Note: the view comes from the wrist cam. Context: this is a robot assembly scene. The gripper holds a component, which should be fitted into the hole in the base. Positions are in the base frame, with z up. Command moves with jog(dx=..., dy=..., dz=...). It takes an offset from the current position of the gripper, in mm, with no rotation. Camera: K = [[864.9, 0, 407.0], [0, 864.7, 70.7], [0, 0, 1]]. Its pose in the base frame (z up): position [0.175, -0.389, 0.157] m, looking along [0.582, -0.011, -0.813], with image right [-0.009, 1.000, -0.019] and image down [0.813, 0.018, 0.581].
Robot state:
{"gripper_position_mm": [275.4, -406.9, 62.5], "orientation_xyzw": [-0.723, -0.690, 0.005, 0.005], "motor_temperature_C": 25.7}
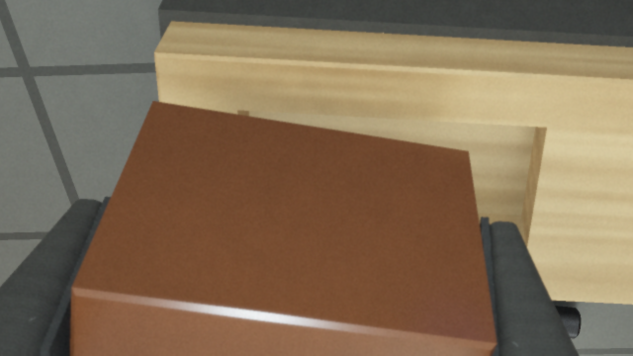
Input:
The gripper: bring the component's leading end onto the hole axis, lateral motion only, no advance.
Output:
jog(dx=8.1, dy=14.7, dz=0.7)
